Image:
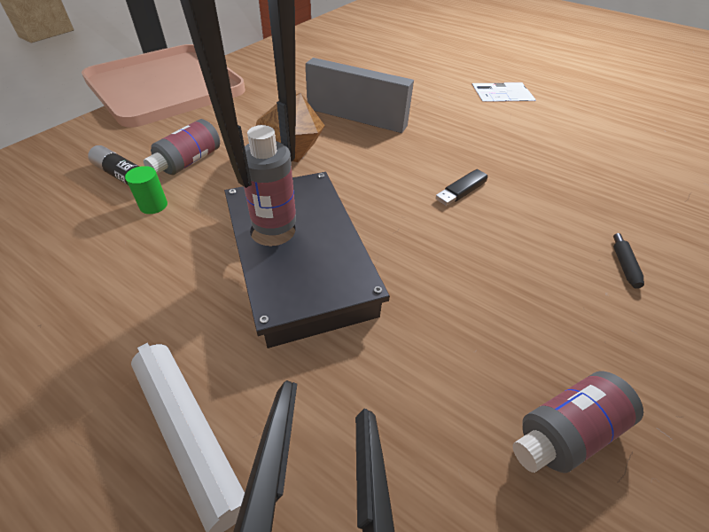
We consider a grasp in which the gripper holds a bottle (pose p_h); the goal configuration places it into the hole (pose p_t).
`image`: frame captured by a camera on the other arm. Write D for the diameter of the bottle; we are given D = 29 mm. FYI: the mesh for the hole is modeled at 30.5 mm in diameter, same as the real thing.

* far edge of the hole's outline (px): (270, 215)
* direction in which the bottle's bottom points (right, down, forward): [-0.03, 0.67, 0.74]
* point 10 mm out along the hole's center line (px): (271, 218)
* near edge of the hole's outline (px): (275, 245)
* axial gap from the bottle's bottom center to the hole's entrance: 8.8 mm
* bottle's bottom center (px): (274, 222)
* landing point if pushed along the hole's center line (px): (275, 231)
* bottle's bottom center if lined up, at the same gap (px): (271, 220)
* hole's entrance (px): (272, 229)
